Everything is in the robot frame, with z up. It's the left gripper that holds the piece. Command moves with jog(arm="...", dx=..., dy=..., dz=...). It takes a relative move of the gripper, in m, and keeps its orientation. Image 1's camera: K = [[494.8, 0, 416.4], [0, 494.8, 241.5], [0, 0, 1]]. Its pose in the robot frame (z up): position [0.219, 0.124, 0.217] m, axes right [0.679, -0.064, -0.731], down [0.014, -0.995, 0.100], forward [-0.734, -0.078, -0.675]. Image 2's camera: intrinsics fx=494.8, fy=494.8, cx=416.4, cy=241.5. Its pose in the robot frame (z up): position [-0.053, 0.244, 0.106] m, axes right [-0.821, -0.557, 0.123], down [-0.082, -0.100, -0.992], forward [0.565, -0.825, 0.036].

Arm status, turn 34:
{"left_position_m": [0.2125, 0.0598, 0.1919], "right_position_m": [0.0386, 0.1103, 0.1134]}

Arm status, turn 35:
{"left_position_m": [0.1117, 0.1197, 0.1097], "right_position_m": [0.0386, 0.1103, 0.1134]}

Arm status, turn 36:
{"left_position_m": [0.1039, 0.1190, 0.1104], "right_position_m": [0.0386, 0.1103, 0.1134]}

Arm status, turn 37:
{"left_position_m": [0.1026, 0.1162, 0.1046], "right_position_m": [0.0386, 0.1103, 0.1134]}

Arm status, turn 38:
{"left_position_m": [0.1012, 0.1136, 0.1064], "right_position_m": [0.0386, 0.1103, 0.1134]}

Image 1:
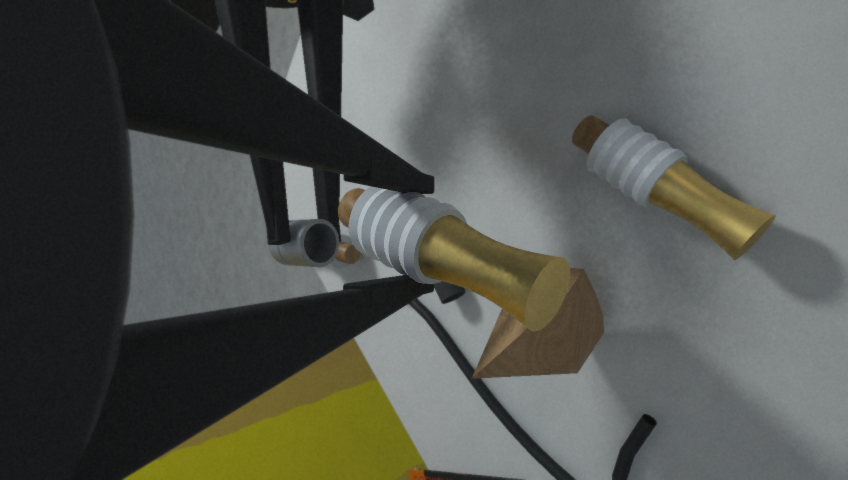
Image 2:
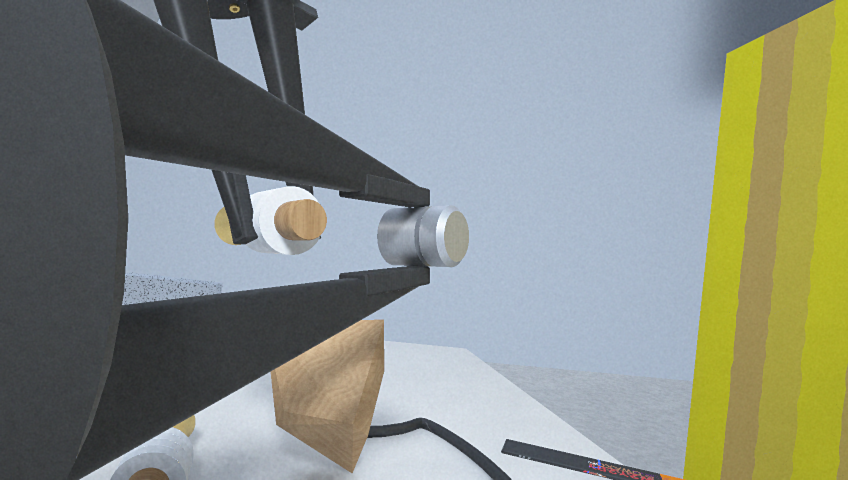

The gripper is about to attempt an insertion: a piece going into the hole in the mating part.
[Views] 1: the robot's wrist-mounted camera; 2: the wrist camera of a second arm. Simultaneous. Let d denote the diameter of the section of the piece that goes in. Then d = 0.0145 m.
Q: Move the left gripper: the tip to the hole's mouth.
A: jog(arm="left", dx=-0.0278, dy=-0.0132, dz=-0.0025)
